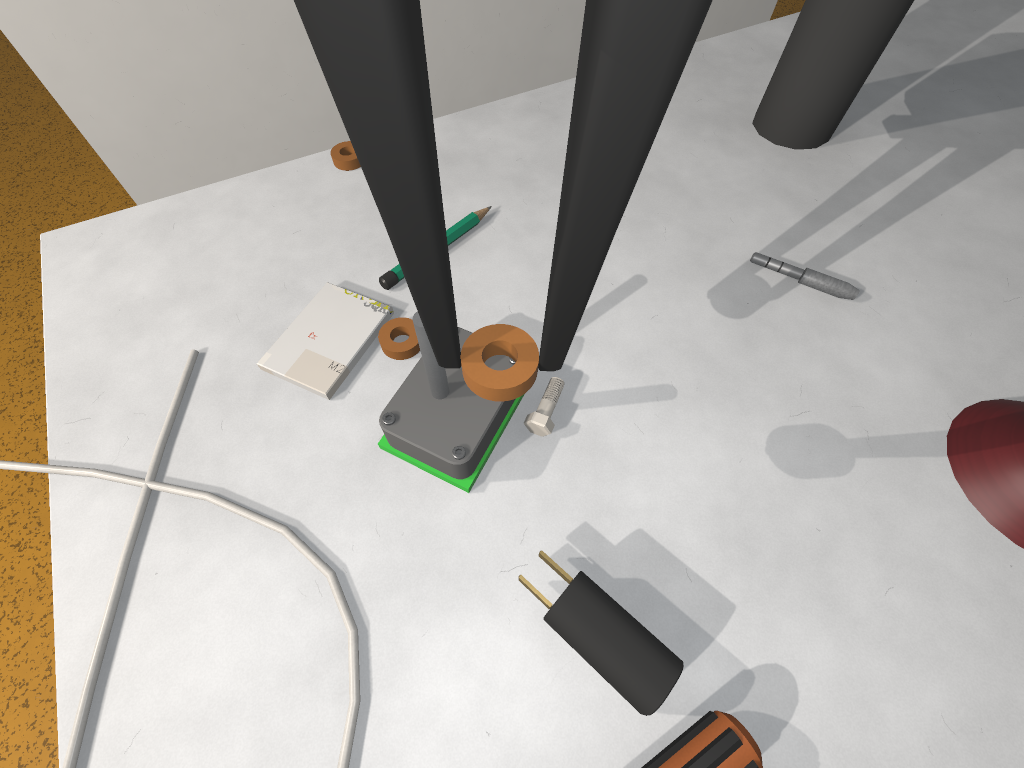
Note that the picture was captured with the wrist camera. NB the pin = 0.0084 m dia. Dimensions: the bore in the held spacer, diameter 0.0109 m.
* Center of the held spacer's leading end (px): (500, 369)
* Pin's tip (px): (424, 318)
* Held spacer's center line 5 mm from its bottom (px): (499, 360)
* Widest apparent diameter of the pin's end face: 23 px
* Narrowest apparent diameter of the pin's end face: 18 px
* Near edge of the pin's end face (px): (424, 327)
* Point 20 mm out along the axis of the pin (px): (415, 279)
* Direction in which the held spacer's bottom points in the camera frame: [0.01, 0.51, 0.86]
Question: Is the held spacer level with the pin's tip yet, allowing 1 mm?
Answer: No
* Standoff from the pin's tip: 12.8 mm
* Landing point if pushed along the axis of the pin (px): (500, 389)
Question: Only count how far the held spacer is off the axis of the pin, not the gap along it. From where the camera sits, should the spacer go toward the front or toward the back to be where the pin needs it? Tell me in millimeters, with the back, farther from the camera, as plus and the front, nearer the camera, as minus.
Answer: +34.5 mm
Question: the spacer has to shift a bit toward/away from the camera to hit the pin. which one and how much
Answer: away, 34.5 mm
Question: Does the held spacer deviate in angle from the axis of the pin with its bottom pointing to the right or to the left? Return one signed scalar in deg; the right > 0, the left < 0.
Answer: 0
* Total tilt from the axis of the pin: 0°
